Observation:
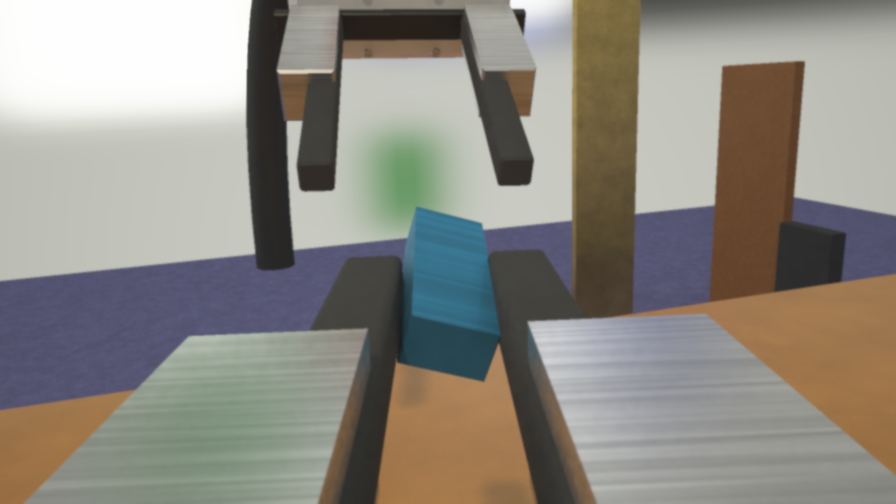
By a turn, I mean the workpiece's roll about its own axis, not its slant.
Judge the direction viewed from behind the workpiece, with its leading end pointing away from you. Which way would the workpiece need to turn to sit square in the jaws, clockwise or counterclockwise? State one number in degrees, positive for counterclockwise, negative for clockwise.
18.0
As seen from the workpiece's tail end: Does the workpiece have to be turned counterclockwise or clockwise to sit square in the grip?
Counterclockwise
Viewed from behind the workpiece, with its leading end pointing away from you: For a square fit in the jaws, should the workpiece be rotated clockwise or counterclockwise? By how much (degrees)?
18.0 degrees counterclockwise
